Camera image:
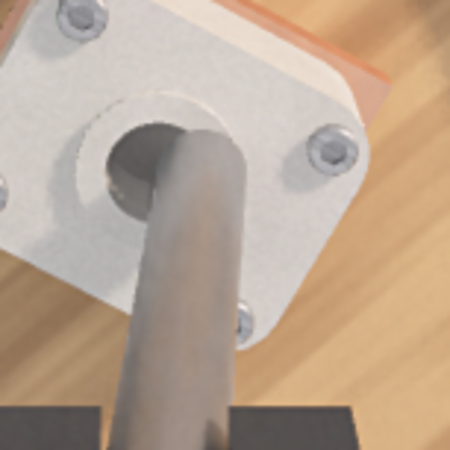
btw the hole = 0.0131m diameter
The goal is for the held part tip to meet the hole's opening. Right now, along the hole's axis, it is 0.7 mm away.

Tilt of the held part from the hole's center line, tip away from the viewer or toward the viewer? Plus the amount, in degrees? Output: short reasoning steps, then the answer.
If it were straight, the held part would be seen about 18° from end-on
It's seen about 23° from end-on
Its rear end leans 23 - 18 = 5° away from the viewer, so its tip points toward the viewer
Answer: 5° toward
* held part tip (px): (202, 170)
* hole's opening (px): (158, 173)
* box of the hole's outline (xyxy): [105, 122, 211, 223]
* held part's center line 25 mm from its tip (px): (191, 260)
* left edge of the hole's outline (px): (104, 174)
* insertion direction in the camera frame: [0.00, -0.23, 0.97]
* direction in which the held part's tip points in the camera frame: [0.06, -0.30, 0.95]
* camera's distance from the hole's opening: 22.4 cm
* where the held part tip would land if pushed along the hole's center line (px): (202, 169)
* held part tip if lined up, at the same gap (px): (158, 175)
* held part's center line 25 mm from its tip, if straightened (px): (206, 244)
